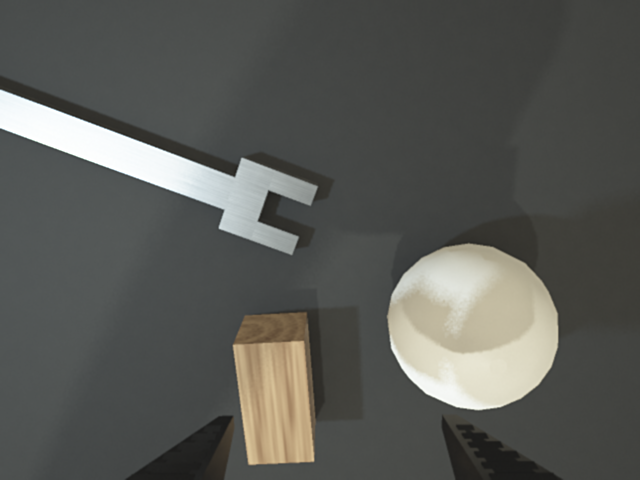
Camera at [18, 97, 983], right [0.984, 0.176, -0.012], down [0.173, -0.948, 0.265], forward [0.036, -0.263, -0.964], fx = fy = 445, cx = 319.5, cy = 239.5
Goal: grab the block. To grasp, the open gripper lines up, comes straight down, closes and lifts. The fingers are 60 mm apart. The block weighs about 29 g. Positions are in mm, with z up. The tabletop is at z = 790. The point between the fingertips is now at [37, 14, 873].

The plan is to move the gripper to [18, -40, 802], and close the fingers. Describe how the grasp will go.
It's held firmly, and lifts cleanly.

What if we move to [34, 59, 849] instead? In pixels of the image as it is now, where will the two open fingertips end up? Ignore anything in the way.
[256, 251] and [447, 249]
